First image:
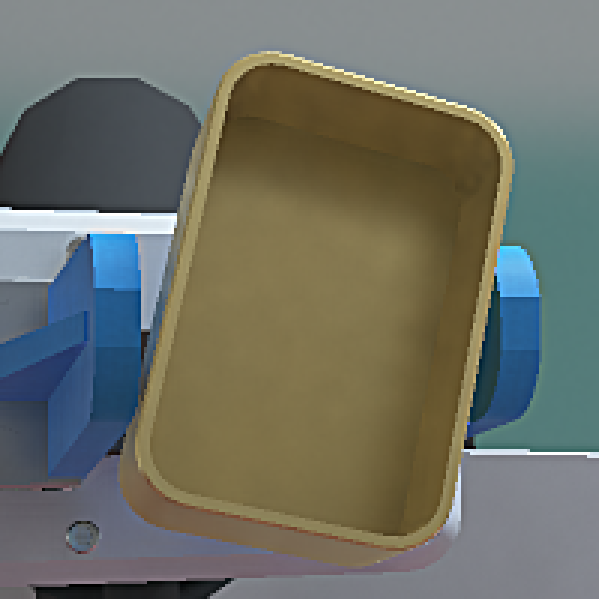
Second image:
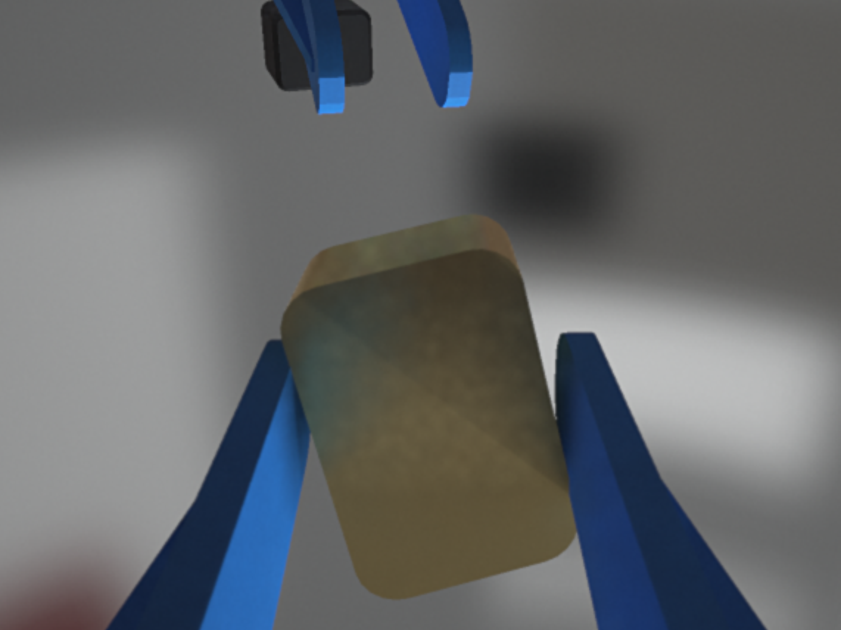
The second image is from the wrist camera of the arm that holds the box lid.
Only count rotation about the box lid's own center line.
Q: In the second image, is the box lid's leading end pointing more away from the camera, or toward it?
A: Away
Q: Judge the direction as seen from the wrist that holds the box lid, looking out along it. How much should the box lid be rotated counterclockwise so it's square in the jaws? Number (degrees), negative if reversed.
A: -13
